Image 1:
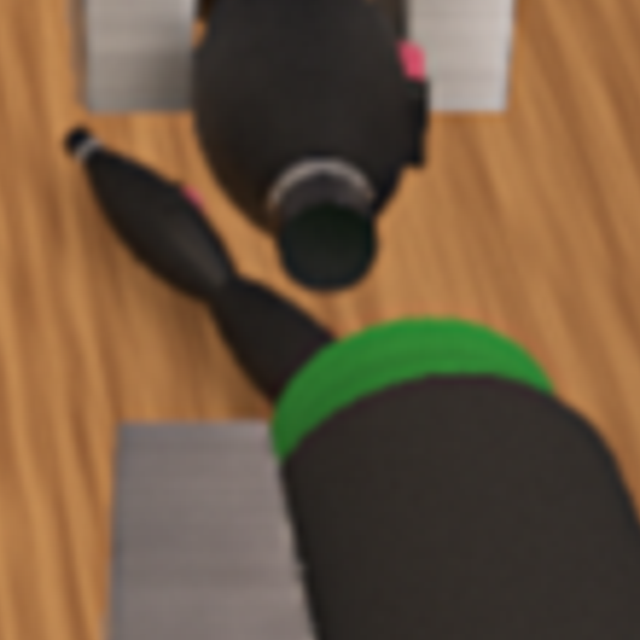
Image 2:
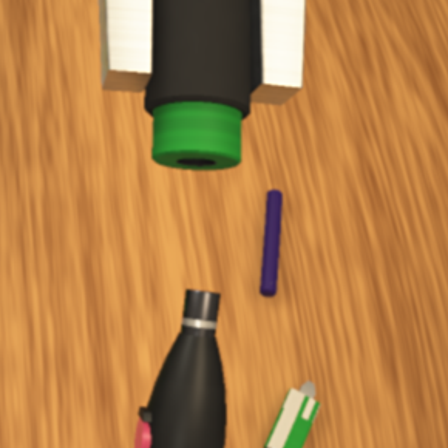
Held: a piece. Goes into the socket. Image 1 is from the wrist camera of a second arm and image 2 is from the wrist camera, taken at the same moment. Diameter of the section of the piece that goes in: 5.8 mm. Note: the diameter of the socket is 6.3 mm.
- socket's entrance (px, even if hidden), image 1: (414, 446)
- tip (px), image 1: (328, 248)
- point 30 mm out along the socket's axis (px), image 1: (337, 187)
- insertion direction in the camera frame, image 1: [0.01, 0.30, -0.95]
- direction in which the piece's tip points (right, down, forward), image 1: [-0.05, 0.23, -0.97]
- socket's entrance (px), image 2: (196, 162)
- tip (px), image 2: (203, 290)
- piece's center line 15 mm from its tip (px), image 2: (190, 384)
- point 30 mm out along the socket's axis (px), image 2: (188, 348)
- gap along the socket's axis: 21 mm
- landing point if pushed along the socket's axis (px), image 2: (207, 162)
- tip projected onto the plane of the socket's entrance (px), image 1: (380, 435)

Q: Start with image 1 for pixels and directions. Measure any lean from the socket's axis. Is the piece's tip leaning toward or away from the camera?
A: It's leaning toward the camera.

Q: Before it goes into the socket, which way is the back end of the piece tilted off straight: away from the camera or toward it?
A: The back end is tilted 5.2° away from the camera.

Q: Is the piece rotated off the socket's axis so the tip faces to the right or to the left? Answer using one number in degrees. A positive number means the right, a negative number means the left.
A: -2.1

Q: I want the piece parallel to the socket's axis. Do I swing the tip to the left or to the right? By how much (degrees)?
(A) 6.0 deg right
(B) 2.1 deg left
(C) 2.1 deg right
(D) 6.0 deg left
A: C

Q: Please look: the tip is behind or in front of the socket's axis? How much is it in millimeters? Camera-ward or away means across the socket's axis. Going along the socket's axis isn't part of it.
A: 1 mm in front

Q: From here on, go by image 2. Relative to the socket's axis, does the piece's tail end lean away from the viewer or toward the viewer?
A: away

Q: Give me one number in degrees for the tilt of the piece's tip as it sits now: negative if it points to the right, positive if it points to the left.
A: -4.5°
